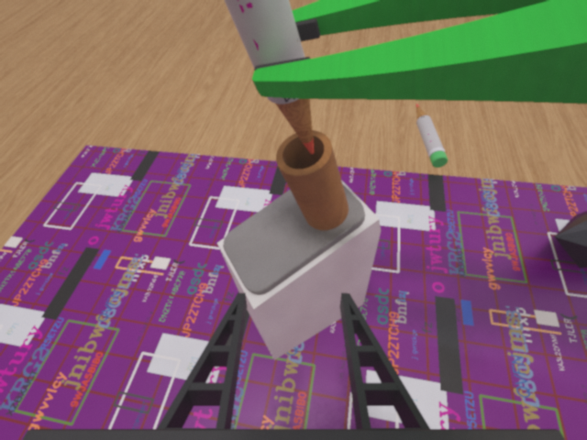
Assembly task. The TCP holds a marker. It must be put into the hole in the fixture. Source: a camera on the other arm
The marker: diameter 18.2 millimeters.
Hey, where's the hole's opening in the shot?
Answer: (303, 151)
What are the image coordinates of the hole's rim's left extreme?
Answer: (283, 159)
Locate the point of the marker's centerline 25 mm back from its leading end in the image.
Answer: (297, 112)
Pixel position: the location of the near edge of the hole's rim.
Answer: (308, 167)
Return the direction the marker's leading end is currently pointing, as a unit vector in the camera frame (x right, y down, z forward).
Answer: [0.28, 0.49, 0.83]
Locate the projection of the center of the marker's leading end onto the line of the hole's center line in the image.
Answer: (303, 151)
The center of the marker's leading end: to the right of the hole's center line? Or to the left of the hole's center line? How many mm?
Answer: 3.9 mm right
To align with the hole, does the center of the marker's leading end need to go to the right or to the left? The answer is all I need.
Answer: Left
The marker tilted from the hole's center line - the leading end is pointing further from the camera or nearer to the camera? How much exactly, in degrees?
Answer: 1 degree nearer
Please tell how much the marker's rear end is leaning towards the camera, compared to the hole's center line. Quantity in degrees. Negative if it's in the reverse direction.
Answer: -1
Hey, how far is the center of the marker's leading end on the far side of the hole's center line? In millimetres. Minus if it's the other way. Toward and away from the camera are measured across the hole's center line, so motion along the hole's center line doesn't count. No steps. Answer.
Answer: -2.8
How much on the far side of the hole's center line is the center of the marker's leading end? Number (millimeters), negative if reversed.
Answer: -2.8
